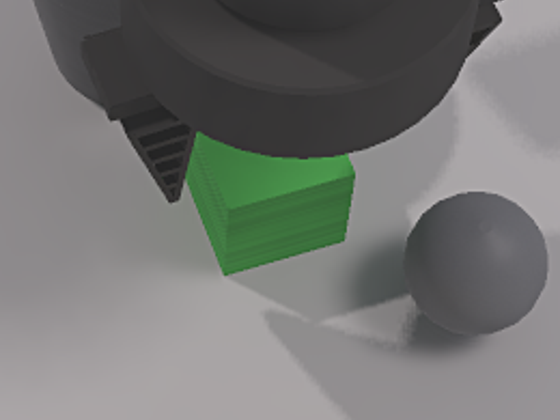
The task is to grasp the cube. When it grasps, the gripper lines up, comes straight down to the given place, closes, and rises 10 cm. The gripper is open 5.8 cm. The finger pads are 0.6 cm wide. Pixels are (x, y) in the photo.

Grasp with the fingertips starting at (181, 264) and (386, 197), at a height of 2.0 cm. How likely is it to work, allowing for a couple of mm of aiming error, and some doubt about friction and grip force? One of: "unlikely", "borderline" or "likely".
borderline
